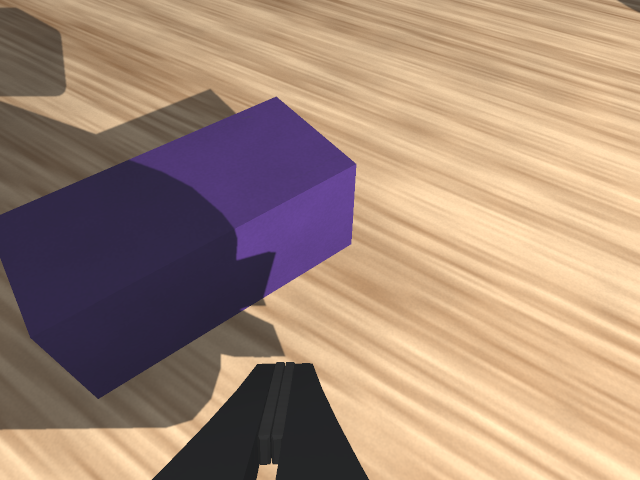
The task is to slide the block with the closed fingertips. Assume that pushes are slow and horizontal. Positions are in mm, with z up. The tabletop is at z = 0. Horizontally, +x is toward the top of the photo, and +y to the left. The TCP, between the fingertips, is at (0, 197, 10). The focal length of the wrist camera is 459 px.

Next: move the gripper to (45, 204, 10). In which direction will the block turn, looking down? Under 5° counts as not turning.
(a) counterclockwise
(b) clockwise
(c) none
a

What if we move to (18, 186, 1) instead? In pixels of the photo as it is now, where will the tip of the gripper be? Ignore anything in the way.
(326, 326)

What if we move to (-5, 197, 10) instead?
(284, 392)
